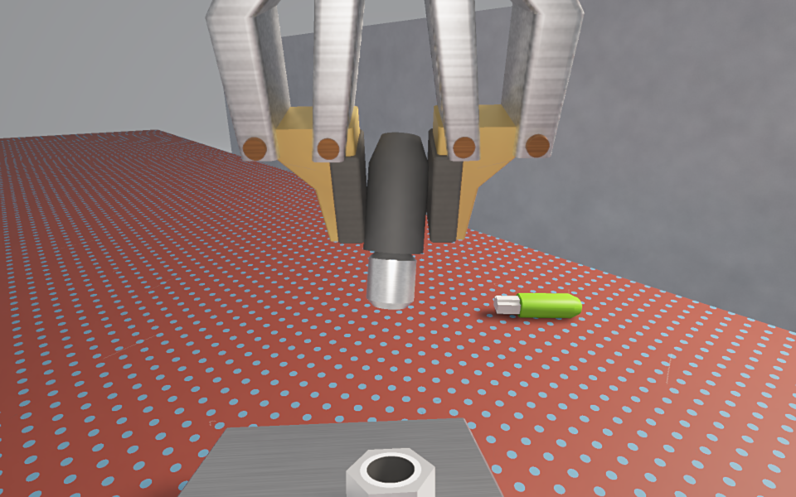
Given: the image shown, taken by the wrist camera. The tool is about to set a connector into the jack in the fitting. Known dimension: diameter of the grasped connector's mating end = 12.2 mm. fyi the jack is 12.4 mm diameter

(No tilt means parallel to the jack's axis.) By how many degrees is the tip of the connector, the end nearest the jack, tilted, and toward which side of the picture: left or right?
5° to the left
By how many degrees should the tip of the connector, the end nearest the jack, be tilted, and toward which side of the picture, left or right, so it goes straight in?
5° to the right
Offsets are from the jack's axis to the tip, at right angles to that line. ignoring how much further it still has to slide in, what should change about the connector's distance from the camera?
make it closer
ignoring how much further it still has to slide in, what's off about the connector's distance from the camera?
it's too far
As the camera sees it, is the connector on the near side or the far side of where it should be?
the far side
